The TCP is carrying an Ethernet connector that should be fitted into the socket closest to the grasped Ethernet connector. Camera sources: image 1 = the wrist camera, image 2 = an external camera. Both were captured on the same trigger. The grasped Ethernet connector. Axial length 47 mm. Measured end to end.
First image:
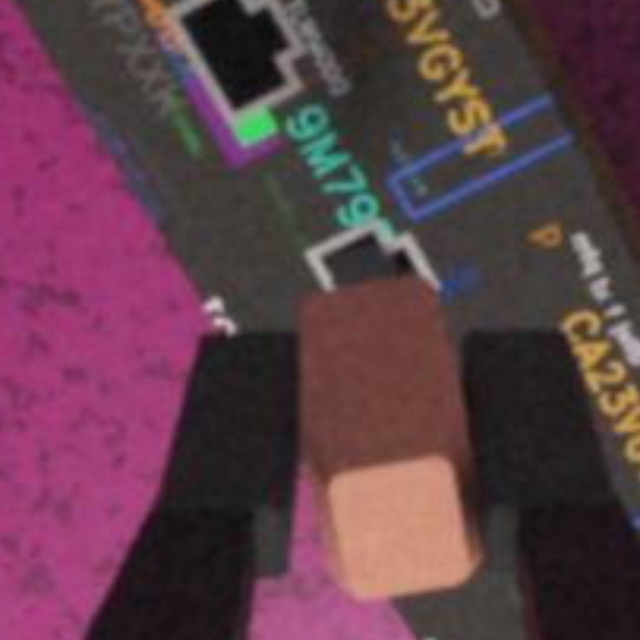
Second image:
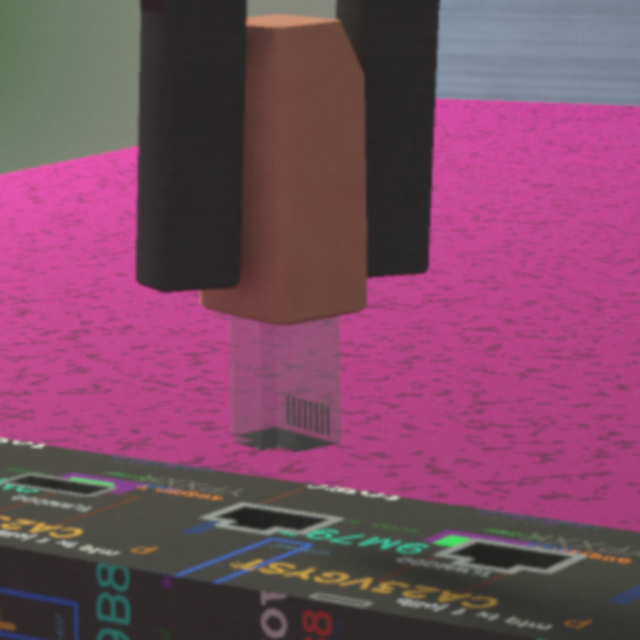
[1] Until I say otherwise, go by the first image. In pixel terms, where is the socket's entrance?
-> (370, 286)
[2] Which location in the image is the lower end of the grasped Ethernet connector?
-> (370, 297)
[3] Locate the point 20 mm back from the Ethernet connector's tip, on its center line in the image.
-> (380, 378)
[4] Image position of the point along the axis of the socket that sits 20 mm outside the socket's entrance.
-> (373, 364)
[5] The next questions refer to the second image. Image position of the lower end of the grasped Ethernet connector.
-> (286, 439)
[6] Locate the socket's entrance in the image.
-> (271, 518)
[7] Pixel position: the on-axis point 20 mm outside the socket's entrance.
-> (272, 347)
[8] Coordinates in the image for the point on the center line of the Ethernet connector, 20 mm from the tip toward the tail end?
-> (282, 265)
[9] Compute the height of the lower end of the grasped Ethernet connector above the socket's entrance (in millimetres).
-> 9.8 mm
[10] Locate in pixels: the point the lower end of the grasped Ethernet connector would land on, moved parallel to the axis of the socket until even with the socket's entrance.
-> (285, 523)
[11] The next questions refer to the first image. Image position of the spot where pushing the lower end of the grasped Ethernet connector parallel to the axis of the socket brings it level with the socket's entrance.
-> (369, 262)
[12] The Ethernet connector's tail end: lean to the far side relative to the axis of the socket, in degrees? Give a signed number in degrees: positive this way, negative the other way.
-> -1
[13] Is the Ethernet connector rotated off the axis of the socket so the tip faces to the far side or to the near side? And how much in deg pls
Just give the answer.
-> far side, 1 degree
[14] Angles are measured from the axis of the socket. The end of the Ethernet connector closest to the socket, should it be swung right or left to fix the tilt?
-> It should be swung right.
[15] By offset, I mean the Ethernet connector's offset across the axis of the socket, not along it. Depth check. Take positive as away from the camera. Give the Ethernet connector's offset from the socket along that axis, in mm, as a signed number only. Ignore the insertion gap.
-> -2.9
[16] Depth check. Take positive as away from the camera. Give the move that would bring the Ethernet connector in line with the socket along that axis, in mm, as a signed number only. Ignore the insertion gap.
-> +2.9
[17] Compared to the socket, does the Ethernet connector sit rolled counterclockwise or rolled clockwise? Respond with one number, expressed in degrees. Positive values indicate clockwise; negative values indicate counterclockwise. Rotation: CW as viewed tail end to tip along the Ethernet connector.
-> 18
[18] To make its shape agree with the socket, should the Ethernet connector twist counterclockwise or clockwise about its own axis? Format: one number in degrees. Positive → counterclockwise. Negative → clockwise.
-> 18
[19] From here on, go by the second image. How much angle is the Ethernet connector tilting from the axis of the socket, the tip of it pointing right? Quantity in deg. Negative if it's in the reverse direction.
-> 1
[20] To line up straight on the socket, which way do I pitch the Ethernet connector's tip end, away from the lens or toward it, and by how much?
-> Toward the lens, 2°
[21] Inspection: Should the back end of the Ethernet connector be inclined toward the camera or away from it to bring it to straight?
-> The back end should be inclined 2° away from the camera.
